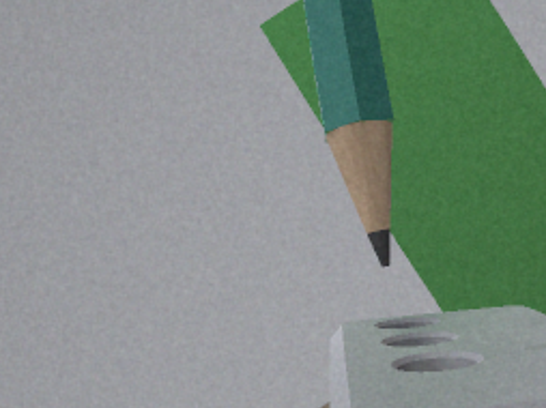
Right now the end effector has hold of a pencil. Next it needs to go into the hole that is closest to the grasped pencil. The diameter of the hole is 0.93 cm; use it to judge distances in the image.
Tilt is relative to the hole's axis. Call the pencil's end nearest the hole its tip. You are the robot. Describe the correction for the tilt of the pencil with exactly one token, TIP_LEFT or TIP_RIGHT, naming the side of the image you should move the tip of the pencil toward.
TIP_LEFT
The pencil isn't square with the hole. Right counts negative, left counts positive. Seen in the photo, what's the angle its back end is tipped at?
8°
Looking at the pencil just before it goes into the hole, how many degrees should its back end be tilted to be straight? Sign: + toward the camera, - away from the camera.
+7°
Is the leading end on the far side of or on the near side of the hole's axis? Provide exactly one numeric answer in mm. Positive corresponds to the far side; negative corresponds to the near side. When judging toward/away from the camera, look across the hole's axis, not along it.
-1
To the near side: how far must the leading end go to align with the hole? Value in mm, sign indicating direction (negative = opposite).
-1
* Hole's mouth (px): [436, 360]
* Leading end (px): [385, 266]
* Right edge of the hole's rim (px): [477, 357]
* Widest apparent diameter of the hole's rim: 82 px
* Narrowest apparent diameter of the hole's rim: 17 px
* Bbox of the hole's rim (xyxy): [396, 352, 477, 370]
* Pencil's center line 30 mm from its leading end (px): [339, 17]
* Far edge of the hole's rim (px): [434, 352]
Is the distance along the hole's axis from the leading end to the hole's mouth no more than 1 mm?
No
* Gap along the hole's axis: 11 mm
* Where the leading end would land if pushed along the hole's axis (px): [394, 365]
